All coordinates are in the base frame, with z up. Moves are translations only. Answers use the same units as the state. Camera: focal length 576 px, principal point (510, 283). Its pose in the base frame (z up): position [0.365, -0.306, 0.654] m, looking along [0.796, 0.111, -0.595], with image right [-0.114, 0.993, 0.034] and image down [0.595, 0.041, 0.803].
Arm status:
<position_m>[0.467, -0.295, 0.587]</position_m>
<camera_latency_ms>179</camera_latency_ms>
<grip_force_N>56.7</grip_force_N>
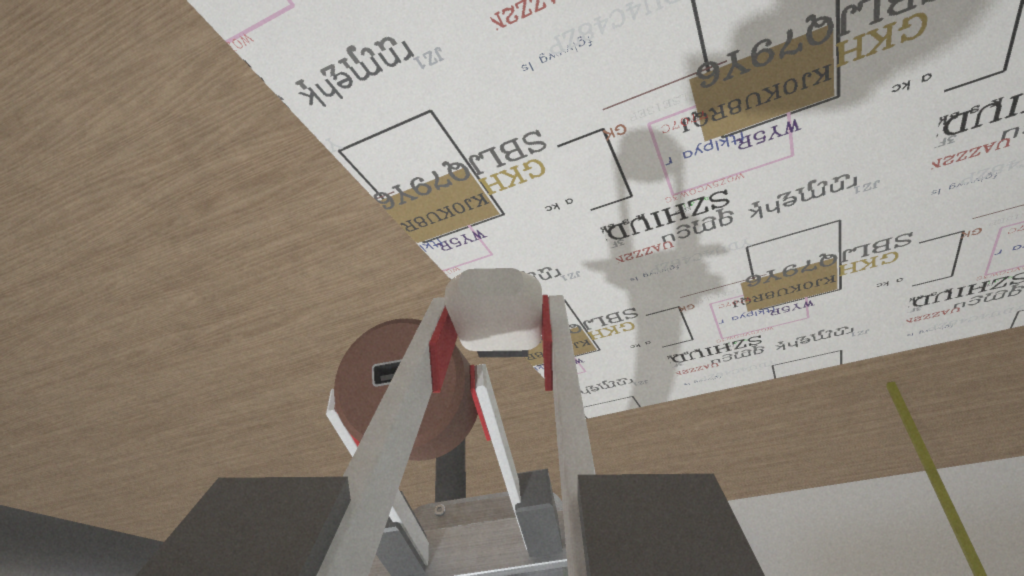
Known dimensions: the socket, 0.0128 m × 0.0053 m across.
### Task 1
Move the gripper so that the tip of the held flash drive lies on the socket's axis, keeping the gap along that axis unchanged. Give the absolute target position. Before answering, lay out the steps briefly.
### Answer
Now at [0.467, -0.295, 0.587]
Move by [0.007, -0.031, -0.001]
x: 0.467 + 0.007 = 0.474
y: -0.295 - 0.031 = -0.326
z: 0.587 - 0.001 = 0.586
=> [0.474, -0.326, 0.586]

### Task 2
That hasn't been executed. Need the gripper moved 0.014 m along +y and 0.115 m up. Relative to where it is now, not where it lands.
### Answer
[0.000, 0.014, 0.115]
